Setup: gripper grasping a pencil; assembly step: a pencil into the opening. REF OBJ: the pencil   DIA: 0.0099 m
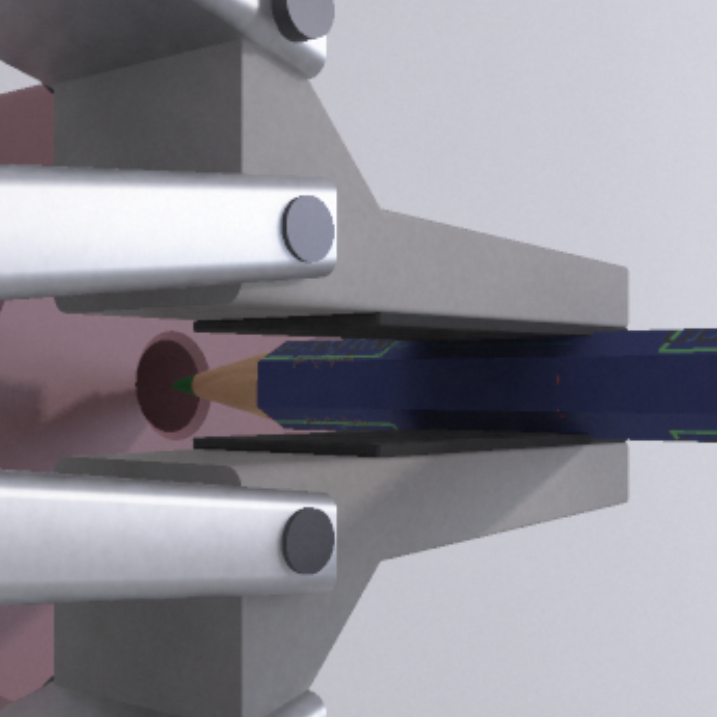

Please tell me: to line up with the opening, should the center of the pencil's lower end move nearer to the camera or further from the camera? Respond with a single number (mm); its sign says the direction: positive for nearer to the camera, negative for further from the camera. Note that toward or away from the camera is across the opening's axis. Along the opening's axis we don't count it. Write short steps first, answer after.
Leading end at (176, 385), opening at (175, 385)
Gap along the axis ≈ 0.2 mm
Pushed straight in, it lands at (174, 385)
Its miss has a component of 0.2 px nearer to the camera
Scale that way ≈ 5.71 px/mm
Offset = 0.2 / 5.71 = 0.0 mm
So: 0.0

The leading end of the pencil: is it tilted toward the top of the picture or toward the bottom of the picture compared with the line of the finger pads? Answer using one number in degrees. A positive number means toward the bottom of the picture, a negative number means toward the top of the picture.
0

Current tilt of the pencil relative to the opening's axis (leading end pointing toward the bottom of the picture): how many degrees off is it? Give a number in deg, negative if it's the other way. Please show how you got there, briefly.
Leading end at (176, 385)
50 mm back along its center line: (506, 385)
If it were straight, that would be at (544, 356)
The difference has a component of 24.7 px toward the bottom of the picture
At about 10.06 px/mm, that's 24.7 / 10.06 = 2.5 mm
Its rear end leans asin(2.5 / 50) = 3° that way, so its leading end points toward the top of the picture
So: -3

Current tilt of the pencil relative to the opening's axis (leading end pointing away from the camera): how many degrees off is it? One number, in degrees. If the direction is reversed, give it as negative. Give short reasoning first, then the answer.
Leading end at (176, 385)
50 mm back along its center line: (506, 385)
If it were straight, that would be at (544, 356)
The difference has a component of 34.6 px nearer to the camera
At about 4.65 px/mm, that's 34.6 / 4.65 = 7.4 mm
Its rear end leans asin(7.4 / 50) = 9° that way, so its leading end points further from the camera
So: 9
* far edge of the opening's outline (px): (206, 383)
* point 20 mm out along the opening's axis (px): (307, 375)
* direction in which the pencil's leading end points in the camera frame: [-0.78, 0.00, 0.63]
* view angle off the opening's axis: 47 degrees
